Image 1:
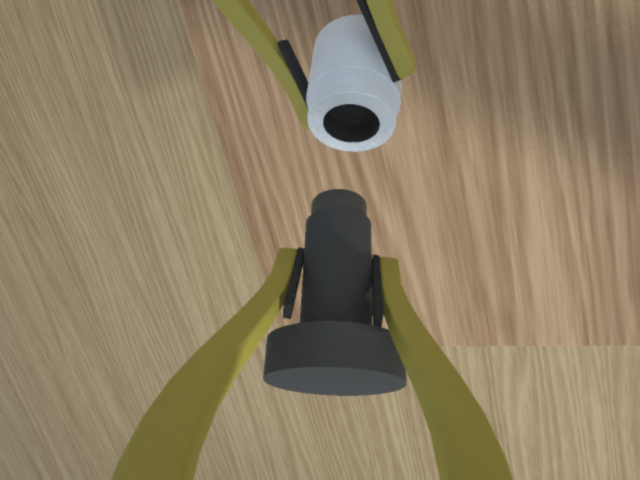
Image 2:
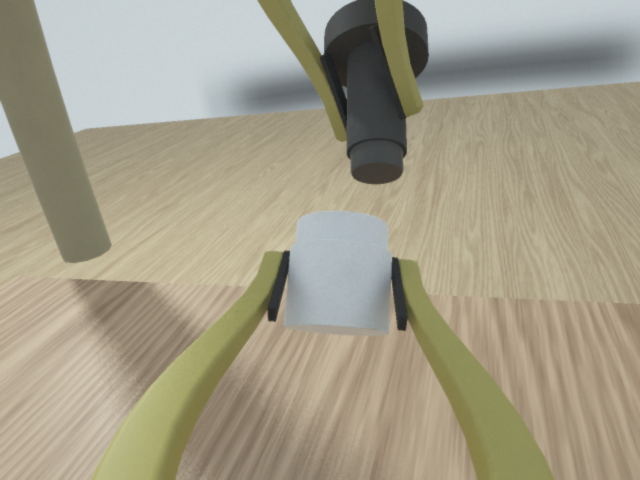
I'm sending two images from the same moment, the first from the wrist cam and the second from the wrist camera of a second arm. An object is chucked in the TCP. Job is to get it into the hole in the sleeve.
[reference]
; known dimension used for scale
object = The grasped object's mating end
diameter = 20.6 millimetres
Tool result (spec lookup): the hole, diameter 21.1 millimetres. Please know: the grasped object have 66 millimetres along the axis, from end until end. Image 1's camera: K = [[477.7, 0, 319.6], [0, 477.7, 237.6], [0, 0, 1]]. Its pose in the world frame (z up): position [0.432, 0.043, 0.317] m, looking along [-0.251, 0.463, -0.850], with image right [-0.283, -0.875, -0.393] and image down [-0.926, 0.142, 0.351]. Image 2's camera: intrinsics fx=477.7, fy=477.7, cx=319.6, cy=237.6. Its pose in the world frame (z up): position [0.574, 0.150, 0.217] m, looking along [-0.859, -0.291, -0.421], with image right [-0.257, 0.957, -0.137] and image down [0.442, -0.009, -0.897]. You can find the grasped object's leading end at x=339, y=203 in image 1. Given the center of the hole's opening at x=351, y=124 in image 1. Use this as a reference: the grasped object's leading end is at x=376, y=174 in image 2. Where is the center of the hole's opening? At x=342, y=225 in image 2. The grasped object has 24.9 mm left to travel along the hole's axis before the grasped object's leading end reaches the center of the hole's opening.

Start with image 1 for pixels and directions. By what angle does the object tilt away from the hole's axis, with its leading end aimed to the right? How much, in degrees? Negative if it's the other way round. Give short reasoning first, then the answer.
Leading end at x=339, y=203
50 mm back along its center line: x=335, y=334
If it were straight, that would be at x=326, y=333
The difference has a component of 9.4 px to the right
At about 3.08 px/mm, that's 9.4 / 3.08 = 3.1 mm
Its back end leans asin(3.1 / 50) = 4° that way, so its leading end points to the left
=> -4

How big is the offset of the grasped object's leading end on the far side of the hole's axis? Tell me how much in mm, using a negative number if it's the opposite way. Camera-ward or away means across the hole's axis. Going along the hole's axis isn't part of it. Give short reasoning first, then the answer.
Image 1: leading end at x=339, y=203, hole at x=351, y=124
Image 2: leading end at x=376, y=174, hole at x=342, y=225
Let g be the gap along the axis, d the offset away from image 1's camera, and s the offset to the right in image 1
s ≈ -1.7 mm
In image 1 it looks 29.1 mm out along the axis: 0.75 g + 0.66 d = 29.1
In image 2 it looks 20.8 mm out along the axis: 0.96 g - 0.21 d - 0.2 s = 20.8
Solving: g = 24.8 mm, d = 15.9 mm
=> 15.9
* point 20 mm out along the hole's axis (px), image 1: x=347, y=168
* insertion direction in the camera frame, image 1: [0.10, -0.88, 0.46]
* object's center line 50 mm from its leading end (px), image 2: x=375, y=66
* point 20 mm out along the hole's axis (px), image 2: x=345, y=173
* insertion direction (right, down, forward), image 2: [-0.07, 0.96, -0.27]
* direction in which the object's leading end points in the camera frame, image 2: [-0.03, 0.95, -0.31]
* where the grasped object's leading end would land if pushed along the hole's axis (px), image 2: x=374, y=235
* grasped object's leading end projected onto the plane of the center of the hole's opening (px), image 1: x=344, y=150

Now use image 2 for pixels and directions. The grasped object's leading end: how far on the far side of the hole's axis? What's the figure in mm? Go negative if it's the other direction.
10.5

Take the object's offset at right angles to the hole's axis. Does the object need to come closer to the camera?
Yes.
